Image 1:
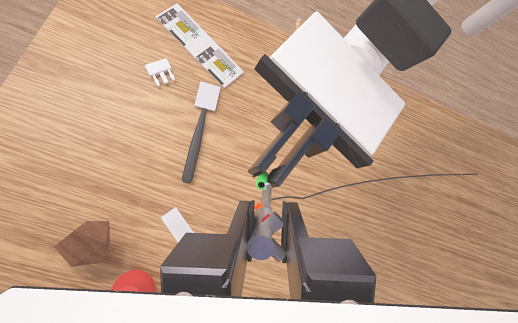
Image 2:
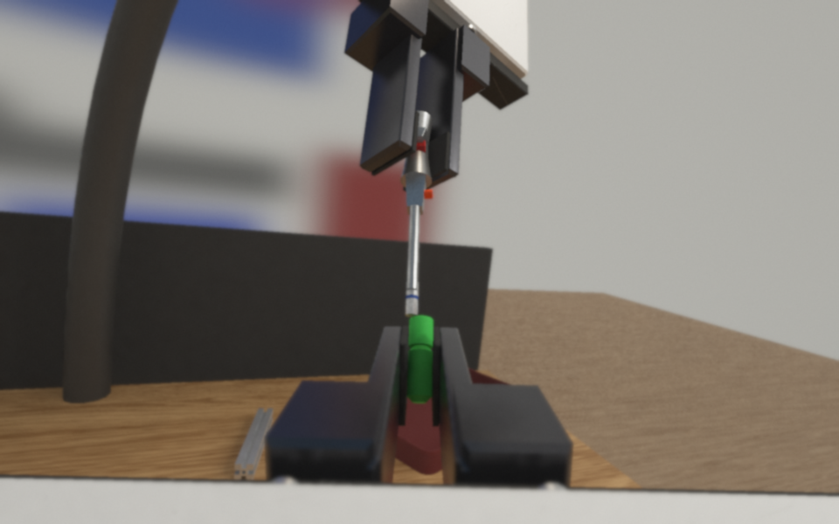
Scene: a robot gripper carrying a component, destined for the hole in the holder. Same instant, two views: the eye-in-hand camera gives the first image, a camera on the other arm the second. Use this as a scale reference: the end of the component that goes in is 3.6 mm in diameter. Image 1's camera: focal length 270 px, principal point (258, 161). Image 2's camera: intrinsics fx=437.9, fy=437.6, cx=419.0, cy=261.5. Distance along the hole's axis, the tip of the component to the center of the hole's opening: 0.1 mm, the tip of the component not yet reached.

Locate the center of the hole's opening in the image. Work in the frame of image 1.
(261, 184)
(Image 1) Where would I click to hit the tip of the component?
(267, 185)
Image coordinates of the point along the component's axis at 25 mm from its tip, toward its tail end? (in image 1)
(265, 199)
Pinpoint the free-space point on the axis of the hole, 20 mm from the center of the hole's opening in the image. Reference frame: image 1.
(259, 196)
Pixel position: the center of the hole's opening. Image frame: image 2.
(421, 318)
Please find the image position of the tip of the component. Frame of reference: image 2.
(411, 315)
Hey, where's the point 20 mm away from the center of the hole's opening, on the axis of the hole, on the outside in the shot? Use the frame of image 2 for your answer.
(422, 258)
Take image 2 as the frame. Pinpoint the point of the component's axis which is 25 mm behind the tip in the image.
(413, 240)
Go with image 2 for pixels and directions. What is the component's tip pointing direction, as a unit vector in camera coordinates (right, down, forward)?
[-0.03, 0.91, -0.42]
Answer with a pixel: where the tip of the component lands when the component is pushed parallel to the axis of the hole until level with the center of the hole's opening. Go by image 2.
(411, 315)
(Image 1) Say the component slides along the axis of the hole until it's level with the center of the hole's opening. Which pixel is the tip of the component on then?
(267, 185)
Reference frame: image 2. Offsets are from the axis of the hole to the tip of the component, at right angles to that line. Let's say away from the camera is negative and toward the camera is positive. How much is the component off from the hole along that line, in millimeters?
+3 mm
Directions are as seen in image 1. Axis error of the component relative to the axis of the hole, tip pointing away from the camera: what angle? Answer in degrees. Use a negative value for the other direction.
0
